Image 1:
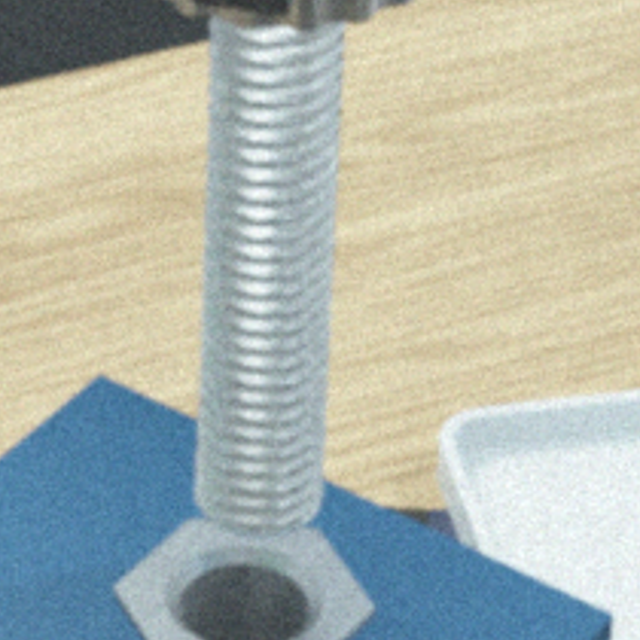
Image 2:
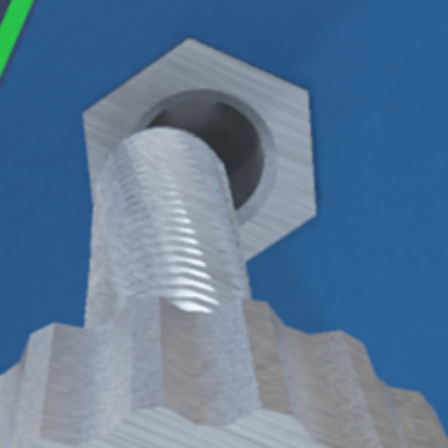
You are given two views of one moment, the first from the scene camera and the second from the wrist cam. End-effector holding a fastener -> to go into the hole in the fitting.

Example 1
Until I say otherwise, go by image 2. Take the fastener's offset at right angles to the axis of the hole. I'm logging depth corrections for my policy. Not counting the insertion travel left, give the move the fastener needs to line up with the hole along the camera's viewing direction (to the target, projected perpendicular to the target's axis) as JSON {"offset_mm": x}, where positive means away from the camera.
{"offset_mm": 1.4}
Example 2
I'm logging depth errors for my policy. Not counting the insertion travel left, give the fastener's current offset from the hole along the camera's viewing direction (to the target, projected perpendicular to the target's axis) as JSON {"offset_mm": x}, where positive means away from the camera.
{"offset_mm": -1.4}
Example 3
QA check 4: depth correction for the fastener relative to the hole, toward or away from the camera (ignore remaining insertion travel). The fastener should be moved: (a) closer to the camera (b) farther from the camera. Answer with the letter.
b
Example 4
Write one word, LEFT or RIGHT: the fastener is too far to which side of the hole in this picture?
LEFT
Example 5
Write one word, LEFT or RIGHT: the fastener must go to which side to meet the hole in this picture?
RIGHT
